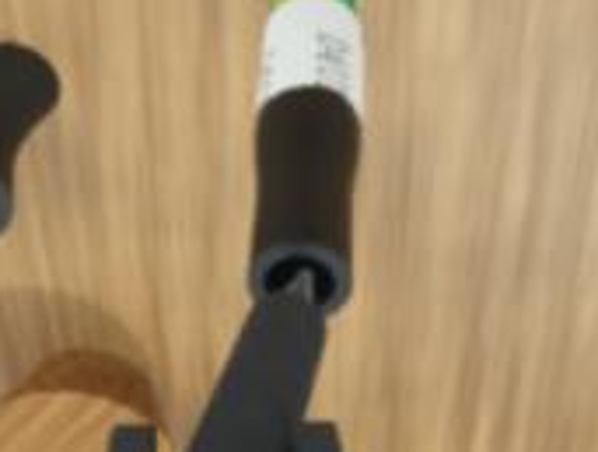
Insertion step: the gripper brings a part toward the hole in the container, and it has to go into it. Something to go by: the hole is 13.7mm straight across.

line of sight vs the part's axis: 24 degrees
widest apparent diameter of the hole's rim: 74 px
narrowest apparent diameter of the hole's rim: 54 px

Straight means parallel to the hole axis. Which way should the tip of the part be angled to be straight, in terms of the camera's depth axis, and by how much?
Toward the camera, 18°

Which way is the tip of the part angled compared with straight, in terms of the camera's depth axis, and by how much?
Away from the camera, 18°
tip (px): (306, 273)
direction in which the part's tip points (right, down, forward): [0.18, -0.31, 0.93]
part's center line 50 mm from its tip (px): (256, 412)

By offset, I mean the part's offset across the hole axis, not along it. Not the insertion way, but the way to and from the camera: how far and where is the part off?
3.0 mm too close to the camera

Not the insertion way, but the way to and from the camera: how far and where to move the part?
3.0 mm farther from the camera

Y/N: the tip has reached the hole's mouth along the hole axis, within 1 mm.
yes
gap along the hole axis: 0.4 mm

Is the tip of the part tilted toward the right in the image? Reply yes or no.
yes
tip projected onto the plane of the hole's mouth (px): (306, 271)
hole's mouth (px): (299, 283)
